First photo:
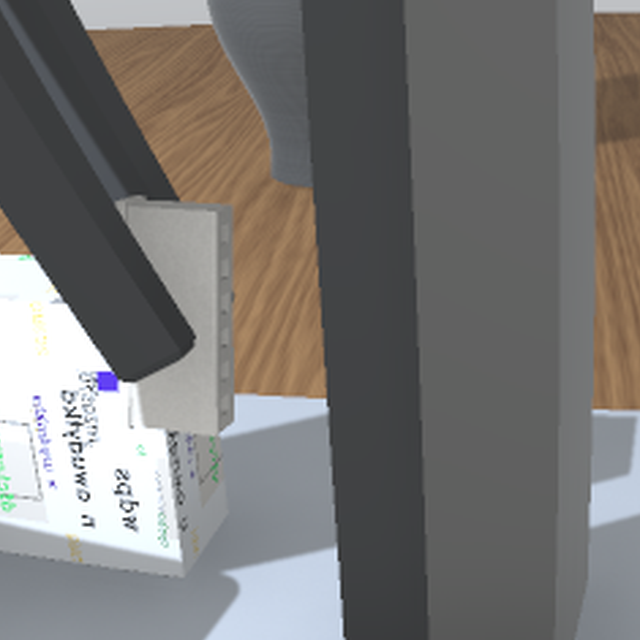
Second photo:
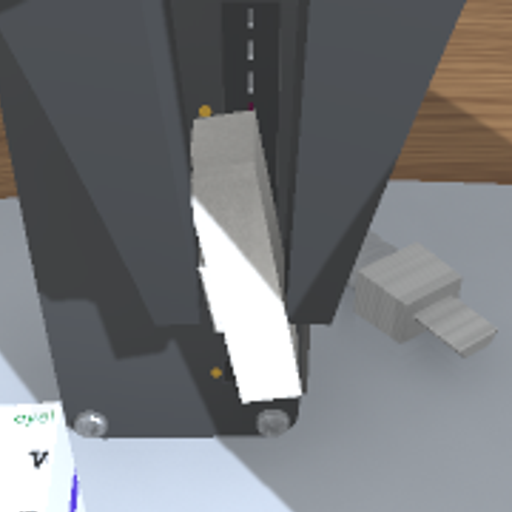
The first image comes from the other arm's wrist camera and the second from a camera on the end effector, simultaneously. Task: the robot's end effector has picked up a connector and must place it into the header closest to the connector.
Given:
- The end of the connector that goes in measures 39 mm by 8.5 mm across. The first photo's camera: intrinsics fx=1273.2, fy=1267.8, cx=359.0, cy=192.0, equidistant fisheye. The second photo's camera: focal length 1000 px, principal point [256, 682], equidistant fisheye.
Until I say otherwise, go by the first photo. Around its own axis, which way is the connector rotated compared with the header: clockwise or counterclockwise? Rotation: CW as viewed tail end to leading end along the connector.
Counterclockwise

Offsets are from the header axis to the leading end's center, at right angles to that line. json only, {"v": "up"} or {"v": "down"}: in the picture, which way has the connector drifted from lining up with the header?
{"v": "down"}

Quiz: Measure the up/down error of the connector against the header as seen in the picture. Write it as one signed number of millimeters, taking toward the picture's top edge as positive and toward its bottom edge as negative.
-7.8 mm

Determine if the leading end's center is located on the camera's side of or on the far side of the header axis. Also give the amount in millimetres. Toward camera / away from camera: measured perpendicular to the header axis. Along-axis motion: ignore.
Far side, 3.4 mm

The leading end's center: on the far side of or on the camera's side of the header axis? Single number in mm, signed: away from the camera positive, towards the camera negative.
3.4

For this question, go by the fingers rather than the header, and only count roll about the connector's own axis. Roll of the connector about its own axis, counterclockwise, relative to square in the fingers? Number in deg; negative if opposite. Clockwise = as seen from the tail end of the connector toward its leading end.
10

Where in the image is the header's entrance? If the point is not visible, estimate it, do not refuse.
[337, 280]

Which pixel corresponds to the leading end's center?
[225, 321]

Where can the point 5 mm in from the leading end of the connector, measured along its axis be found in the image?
[198, 318]

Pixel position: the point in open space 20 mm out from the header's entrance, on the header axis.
[223, 274]

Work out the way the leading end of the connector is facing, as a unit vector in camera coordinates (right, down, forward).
[0.96, 0.05, -0.26]

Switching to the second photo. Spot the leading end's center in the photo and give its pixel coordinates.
[249, 223]

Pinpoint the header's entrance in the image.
[250, 110]

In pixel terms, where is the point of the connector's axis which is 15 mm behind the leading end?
[248, 282]

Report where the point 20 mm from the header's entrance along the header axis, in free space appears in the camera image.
[249, 174]

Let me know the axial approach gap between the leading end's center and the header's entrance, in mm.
20.6 mm

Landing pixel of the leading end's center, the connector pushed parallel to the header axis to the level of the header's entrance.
[250, 153]

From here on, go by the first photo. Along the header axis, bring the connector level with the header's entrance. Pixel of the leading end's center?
[341, 328]
